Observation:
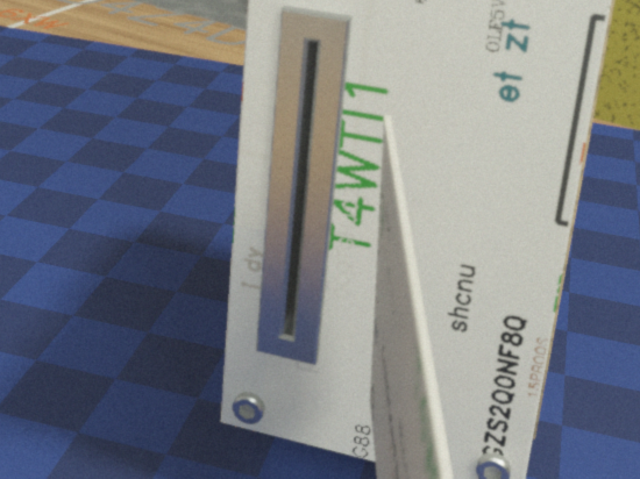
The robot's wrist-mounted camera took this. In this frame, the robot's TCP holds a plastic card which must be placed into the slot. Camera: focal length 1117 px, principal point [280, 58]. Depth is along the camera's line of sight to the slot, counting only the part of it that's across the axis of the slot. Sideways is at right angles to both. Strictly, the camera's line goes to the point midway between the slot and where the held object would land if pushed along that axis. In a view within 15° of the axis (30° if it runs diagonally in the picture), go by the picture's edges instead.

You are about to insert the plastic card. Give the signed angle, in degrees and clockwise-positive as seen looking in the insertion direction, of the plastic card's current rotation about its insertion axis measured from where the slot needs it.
-3°
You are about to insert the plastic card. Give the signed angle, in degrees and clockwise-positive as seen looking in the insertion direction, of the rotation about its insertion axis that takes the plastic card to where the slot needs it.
+3°
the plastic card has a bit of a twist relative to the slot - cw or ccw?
ccw
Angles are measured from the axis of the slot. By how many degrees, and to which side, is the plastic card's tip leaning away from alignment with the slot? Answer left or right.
19 degrees, left
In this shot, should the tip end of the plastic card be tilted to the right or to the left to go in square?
It should be tilted to the right.
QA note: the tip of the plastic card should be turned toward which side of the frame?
Right
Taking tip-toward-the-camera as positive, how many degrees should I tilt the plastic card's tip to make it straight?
-2 degrees
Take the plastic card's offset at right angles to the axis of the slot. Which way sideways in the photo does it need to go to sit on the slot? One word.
left
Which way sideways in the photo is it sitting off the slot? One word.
right
